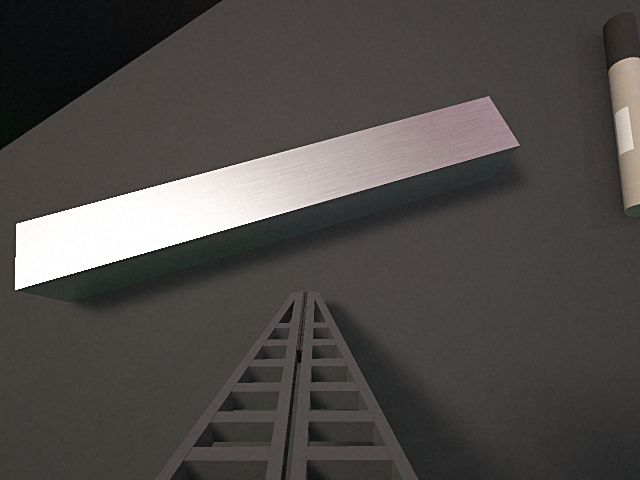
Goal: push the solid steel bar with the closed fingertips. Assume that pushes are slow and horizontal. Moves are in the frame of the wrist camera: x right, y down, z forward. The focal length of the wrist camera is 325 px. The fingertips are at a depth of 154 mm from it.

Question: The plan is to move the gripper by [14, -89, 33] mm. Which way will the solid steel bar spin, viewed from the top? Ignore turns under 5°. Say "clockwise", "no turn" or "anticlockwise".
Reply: anticlockwise

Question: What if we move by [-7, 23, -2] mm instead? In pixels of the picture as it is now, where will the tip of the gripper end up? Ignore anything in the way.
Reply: [290, 348]

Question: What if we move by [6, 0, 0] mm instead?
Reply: [317, 297]

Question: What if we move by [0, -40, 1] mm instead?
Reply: [305, 214]

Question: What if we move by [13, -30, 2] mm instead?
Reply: [332, 233]
